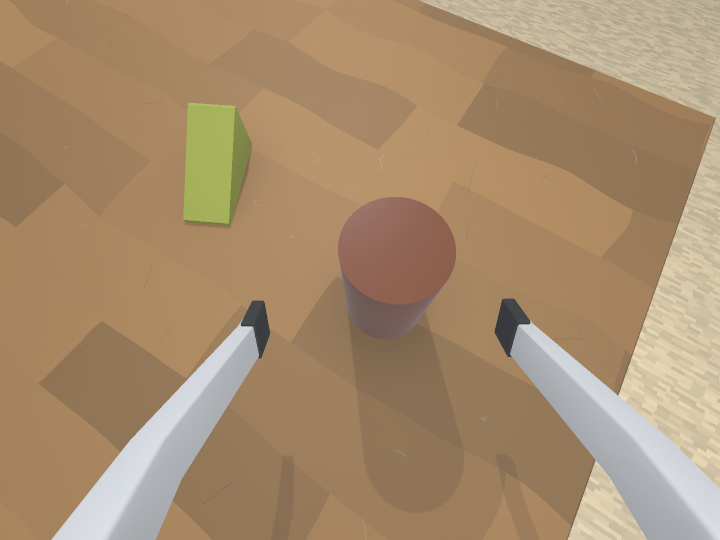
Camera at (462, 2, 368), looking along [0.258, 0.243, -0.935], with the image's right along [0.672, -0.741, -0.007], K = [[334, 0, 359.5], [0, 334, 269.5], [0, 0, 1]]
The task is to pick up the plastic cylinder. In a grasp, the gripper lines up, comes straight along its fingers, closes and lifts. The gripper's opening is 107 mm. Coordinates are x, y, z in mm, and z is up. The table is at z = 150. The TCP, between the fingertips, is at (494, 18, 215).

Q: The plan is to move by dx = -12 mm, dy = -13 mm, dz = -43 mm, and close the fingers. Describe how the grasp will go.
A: The fingers miss it, and close on air.

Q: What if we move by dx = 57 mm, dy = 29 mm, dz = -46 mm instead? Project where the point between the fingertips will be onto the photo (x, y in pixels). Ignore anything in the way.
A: (402, 240)

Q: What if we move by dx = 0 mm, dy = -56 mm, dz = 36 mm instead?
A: (521, 407)
